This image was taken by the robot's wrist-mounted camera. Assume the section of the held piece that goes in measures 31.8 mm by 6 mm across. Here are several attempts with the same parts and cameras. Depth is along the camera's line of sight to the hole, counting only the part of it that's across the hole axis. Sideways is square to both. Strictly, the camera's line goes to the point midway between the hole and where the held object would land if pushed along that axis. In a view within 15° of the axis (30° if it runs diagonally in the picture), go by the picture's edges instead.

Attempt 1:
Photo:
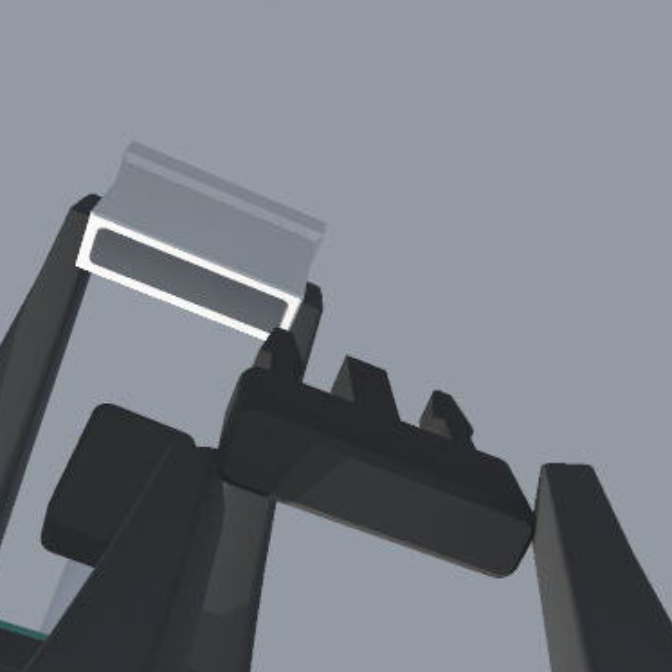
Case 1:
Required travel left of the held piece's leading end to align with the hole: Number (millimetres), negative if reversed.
28.5
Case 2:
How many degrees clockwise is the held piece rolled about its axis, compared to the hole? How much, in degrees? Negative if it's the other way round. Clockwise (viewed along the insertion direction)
0
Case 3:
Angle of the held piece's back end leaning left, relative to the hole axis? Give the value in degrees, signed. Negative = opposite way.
-2
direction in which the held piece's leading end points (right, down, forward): [-0.08, -0.36, 0.93]

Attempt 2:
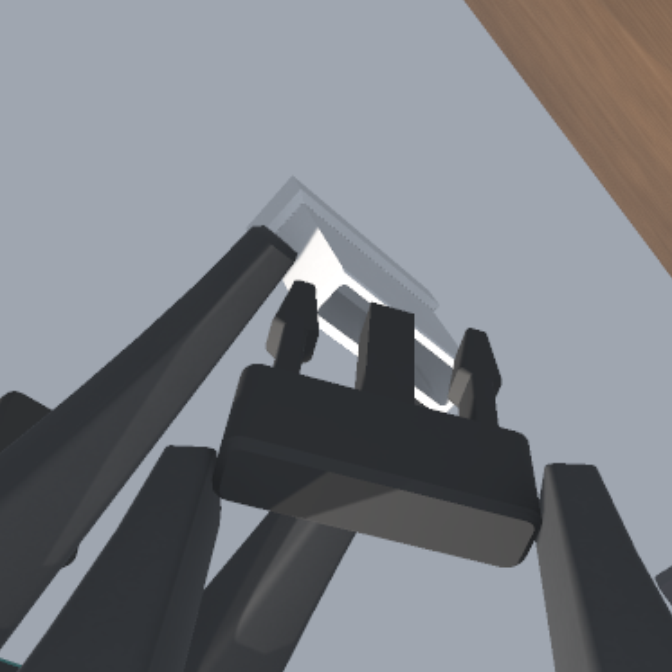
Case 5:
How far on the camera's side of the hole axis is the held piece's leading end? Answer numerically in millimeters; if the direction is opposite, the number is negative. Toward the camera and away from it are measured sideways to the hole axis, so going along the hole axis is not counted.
16.5
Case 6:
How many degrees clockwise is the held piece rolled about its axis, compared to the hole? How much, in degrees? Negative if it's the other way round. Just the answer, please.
-29
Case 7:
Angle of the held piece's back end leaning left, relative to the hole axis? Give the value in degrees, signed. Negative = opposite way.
16
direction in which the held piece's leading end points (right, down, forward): [0.03, -0.57, 0.82]

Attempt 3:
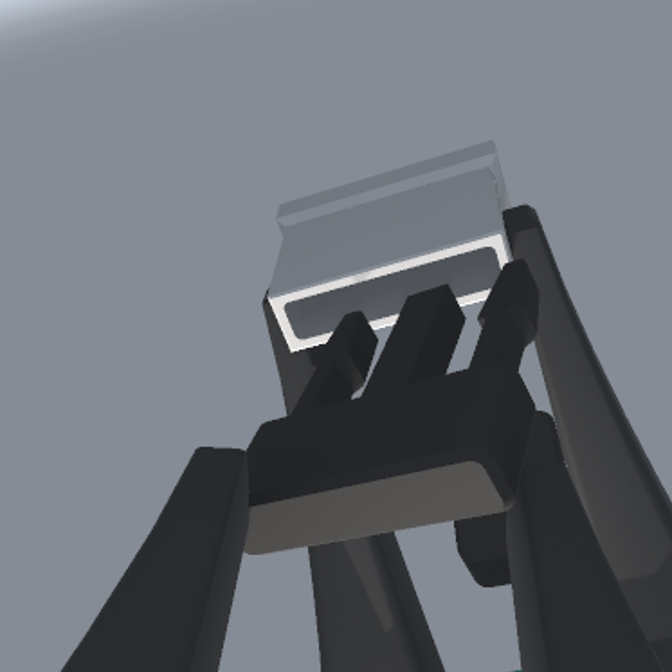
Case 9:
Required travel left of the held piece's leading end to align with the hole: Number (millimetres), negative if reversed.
6.5
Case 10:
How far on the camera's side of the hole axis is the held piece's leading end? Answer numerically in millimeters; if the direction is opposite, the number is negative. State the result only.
2.0
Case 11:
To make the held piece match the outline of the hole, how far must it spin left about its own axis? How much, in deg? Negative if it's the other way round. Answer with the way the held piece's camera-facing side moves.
-10
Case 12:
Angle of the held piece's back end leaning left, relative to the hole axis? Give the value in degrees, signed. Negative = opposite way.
14
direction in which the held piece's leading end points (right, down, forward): [0.27, -0.63, 0.73]

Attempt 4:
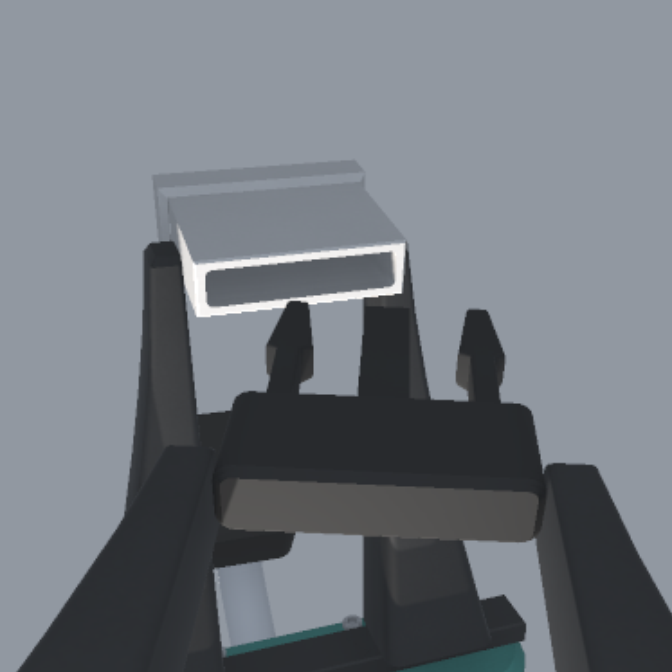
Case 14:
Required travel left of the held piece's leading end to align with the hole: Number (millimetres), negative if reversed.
7.1
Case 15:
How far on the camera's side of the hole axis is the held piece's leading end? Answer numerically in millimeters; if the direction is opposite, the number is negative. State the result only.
1.8
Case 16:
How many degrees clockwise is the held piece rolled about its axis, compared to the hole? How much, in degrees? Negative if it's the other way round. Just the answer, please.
-1
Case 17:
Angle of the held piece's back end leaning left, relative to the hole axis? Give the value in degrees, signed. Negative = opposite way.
17
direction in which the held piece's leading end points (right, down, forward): [0.03, -0.57, 0.82]

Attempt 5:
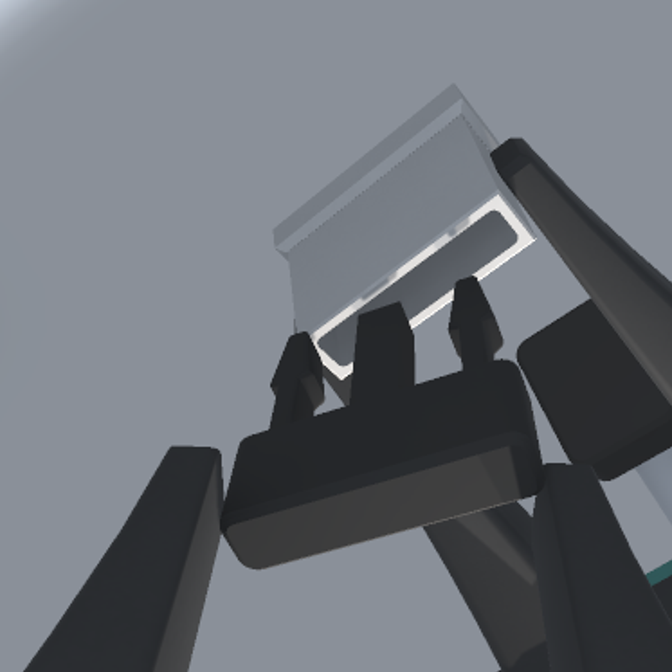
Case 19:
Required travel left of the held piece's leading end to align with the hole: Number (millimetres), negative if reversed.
-5.1
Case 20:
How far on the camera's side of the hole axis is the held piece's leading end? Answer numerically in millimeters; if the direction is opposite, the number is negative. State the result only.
-2.5
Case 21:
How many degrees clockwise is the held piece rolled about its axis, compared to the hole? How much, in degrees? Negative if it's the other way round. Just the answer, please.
17
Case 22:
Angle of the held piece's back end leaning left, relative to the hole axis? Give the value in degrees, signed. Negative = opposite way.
8
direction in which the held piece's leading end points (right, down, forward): [0.03, -0.57, 0.82]
